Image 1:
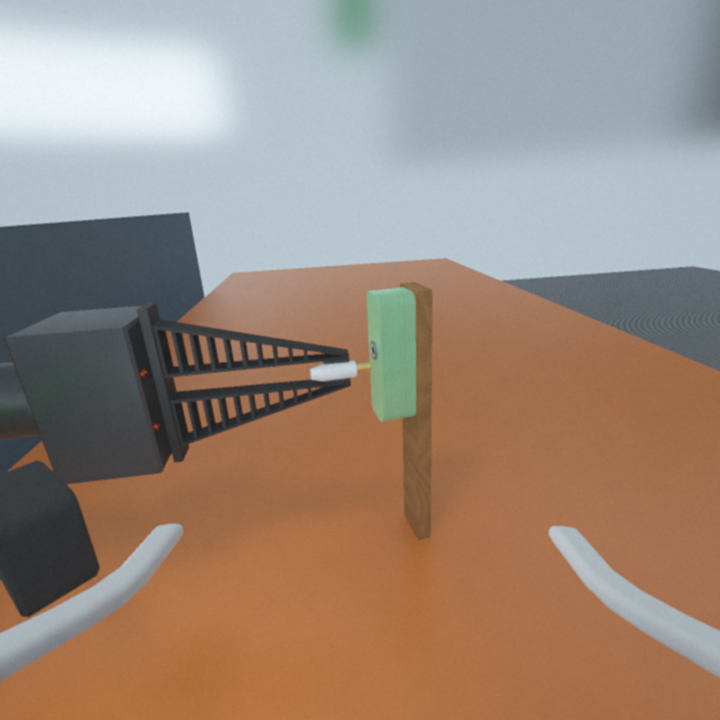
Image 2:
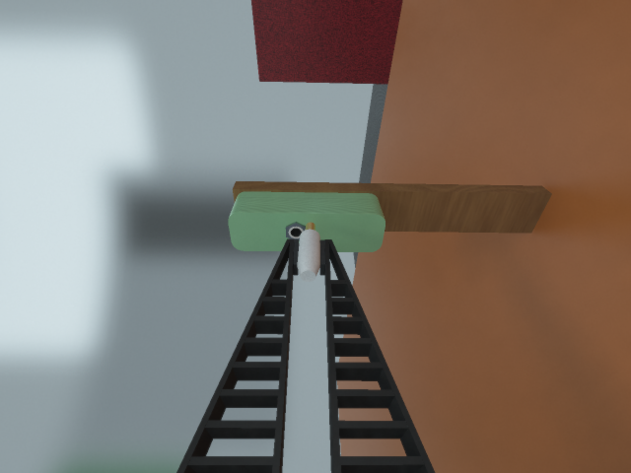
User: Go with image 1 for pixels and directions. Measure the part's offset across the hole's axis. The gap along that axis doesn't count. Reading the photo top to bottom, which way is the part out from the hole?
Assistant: Toward the bottom
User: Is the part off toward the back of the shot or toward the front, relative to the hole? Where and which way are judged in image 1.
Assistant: Toward the front
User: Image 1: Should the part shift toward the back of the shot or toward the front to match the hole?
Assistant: Toward the back
